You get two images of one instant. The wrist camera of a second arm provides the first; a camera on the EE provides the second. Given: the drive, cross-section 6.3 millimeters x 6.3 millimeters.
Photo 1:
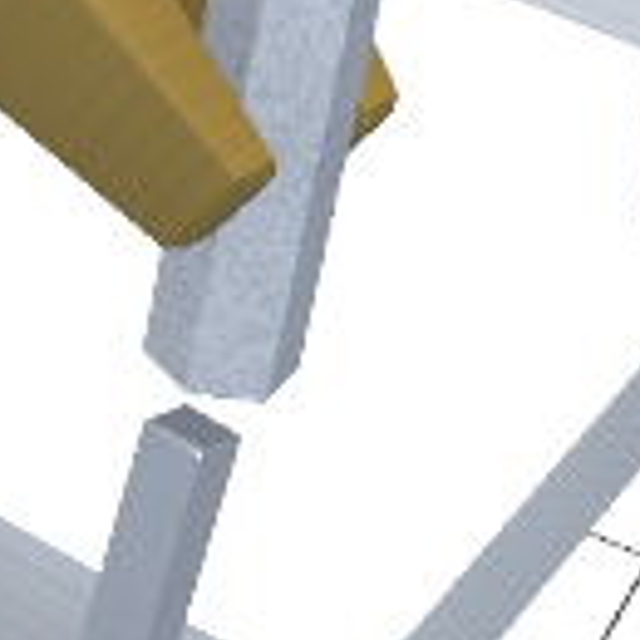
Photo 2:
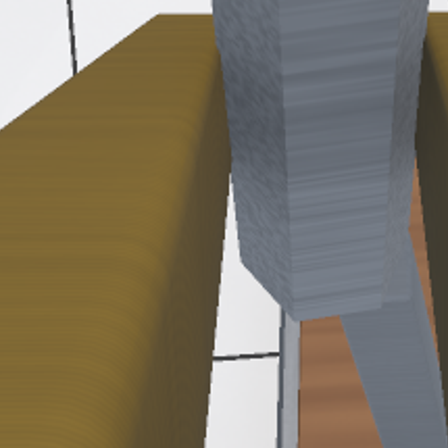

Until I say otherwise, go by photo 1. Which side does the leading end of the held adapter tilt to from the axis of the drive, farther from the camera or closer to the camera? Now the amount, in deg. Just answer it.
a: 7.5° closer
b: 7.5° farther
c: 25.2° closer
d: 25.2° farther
b

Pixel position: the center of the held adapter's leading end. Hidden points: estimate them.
[220, 361]

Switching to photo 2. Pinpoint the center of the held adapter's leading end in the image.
[324, 250]

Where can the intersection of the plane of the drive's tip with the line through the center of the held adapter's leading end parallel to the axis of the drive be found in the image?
[334, 279]

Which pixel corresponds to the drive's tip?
[372, 265]

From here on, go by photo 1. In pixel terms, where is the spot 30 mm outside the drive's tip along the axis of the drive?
[291, 99]

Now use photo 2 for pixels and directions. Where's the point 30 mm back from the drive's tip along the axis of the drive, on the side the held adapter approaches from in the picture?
[312, 48]

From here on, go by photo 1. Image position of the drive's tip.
[193, 426]

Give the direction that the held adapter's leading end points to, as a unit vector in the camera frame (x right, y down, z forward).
[-0.12, 0.88, 0.46]

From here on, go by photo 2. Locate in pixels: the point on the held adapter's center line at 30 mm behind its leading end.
[322, 19]

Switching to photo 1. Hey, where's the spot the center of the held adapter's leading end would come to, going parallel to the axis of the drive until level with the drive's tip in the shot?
[205, 411]

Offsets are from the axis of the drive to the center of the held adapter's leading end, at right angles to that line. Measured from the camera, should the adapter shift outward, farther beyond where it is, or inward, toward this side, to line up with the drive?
Inward

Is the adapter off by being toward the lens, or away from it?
Away from the lens, 3.2 mm.

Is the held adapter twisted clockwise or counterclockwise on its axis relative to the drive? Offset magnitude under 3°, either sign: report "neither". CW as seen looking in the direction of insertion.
counterclockwise

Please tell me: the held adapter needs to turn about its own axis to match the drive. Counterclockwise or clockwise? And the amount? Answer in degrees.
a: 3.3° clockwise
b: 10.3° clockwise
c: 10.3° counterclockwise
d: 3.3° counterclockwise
b

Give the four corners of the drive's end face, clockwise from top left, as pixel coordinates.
[141, 417], [185, 400], [245, 435], [202, 453]
